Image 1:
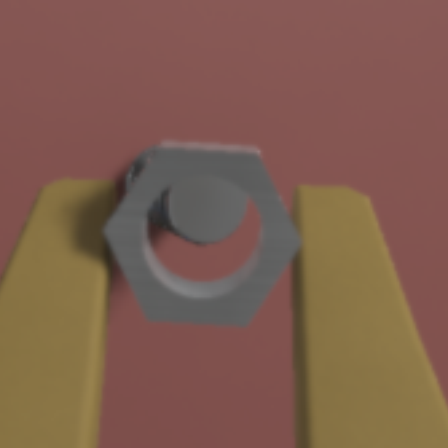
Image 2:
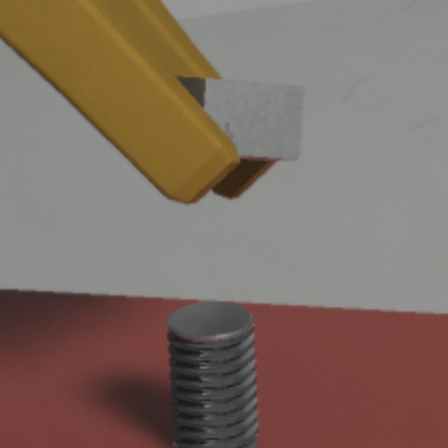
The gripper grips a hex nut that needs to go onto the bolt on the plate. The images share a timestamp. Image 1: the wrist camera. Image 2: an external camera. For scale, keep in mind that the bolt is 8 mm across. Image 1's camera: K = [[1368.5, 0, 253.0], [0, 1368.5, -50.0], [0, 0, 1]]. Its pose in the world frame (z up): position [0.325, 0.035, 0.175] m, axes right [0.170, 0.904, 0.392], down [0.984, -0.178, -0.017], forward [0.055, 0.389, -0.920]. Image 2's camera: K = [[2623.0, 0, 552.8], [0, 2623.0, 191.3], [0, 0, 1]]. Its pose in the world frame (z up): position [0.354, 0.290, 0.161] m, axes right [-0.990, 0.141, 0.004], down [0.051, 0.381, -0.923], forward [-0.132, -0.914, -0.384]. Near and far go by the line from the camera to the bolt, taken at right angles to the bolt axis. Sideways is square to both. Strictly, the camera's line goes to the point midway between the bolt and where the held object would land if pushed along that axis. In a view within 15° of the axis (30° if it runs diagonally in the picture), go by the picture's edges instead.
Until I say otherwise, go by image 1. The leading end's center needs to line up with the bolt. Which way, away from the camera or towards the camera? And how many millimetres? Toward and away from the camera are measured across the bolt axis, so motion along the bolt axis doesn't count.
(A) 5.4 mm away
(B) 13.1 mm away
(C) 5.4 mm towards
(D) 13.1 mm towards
A
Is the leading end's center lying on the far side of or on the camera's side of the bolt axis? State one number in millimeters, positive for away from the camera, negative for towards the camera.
-5.4
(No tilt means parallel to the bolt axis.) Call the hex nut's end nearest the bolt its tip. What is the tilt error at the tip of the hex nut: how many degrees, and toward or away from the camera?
21° away from the camera
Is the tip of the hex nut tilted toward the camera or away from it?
away
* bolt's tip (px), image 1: (209, 202)
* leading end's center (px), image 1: (203, 224)
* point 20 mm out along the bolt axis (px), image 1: (304, 242)
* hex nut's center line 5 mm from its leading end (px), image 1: (203, 233)
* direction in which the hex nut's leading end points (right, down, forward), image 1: [-0.03, 0.07, 1.00]
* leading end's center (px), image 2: (220, 156)
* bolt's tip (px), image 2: (210, 318)
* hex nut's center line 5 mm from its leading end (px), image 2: (224, 100)
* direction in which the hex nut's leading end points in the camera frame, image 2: [-0.07, 1.00, 0.03]
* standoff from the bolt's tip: 13.4 mm
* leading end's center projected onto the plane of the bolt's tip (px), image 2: (227, 291)
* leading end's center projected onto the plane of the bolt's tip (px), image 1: (148, 199)
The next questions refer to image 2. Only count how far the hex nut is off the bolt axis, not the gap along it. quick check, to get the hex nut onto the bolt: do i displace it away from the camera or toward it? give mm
toward the camera, 5.5 mm
